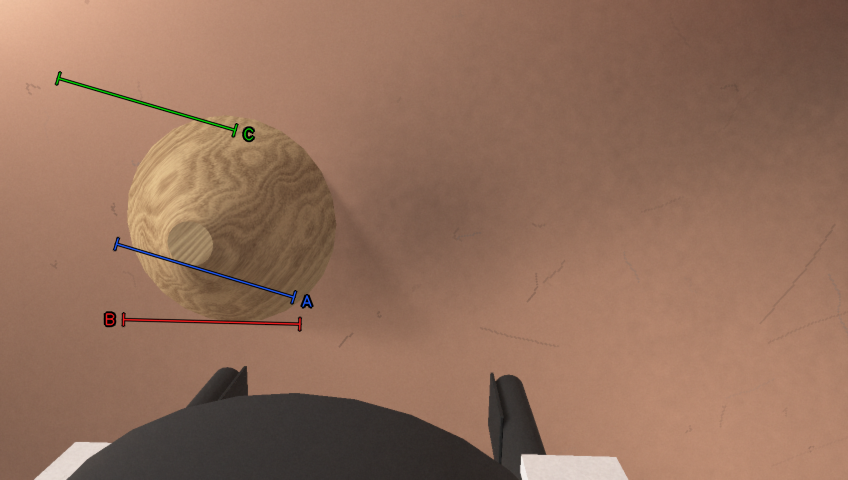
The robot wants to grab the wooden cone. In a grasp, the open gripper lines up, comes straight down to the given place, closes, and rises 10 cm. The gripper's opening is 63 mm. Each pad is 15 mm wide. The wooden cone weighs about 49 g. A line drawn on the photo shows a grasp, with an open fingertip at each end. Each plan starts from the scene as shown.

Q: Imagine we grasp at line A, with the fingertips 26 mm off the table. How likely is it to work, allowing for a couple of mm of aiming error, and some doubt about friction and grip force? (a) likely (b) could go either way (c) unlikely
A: c

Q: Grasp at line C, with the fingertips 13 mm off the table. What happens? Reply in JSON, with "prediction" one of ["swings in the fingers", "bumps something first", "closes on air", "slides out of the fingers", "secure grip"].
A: {"prediction": "bumps something first"}
